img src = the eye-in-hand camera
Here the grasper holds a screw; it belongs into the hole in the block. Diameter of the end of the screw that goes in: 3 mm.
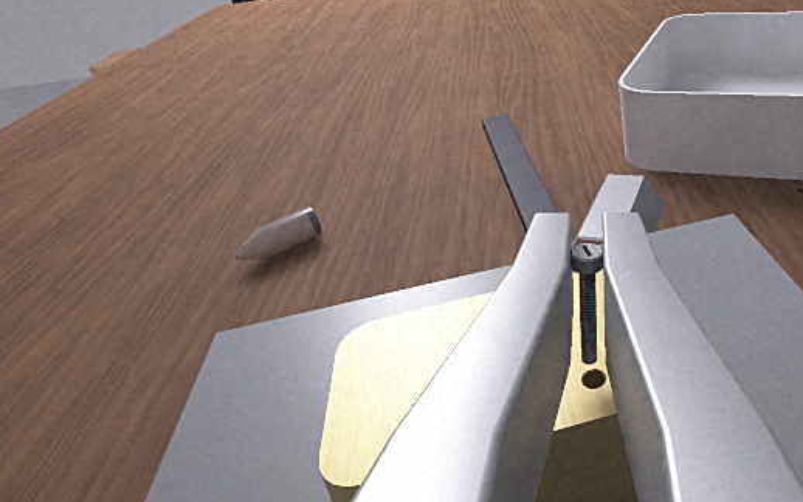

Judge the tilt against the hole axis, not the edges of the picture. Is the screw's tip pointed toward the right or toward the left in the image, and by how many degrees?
Toward the left, 5.2°

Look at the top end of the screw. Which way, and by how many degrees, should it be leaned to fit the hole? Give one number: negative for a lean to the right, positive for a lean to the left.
+5.2°

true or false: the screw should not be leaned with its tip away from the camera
false

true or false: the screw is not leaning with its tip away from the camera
true

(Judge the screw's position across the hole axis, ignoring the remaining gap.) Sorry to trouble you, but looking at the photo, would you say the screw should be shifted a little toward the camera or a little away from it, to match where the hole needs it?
toward

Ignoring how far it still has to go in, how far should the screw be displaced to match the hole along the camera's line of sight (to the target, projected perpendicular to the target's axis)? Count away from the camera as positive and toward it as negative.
-0.7 mm

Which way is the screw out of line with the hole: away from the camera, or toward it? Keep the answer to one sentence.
It is out of line away from the camera.
